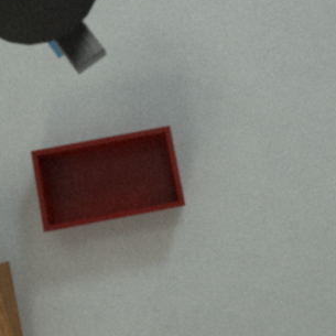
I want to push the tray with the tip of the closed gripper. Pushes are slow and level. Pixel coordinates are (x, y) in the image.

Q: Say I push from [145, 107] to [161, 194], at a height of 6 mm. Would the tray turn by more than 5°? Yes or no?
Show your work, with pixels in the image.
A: In the image, it goes mostly down.
The center of mass is at [109, 180].
The push's line passes right of the center of mass.
Pushing down, right of the center of mass, turns it clockwise.
Answer: Yes
